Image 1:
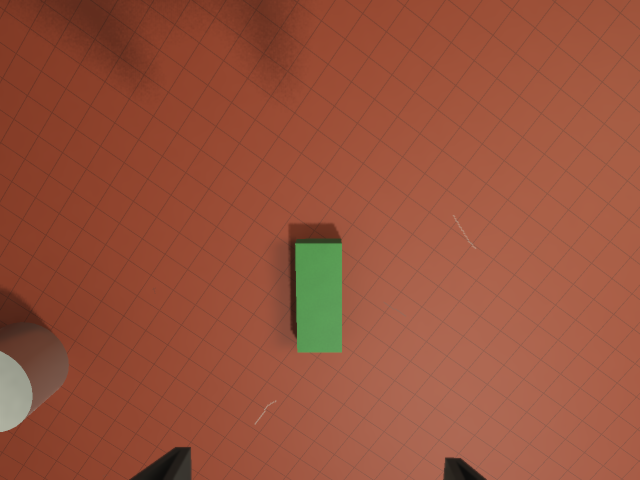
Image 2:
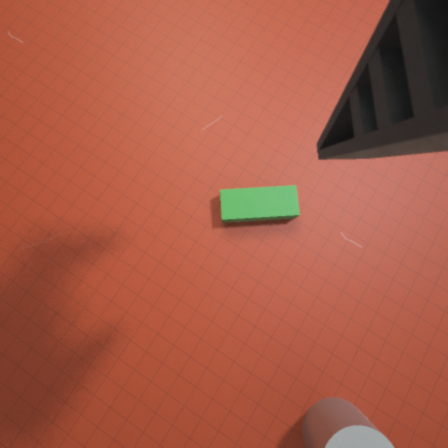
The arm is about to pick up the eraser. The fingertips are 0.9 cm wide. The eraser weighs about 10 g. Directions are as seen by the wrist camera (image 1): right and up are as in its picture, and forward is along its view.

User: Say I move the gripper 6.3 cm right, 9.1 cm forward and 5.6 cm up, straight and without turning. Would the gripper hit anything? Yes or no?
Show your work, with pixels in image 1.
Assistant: Path of the gripper's tip: (317, 472) to (478, 216)
Height above the table: 13.6 cm to 3.5 cm
Nothing is in the way.
Answer: No

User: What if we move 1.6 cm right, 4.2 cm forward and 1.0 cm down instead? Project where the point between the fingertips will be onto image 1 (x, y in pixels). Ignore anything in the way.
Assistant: (372, 434)

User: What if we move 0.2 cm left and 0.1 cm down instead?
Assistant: (305, 476)
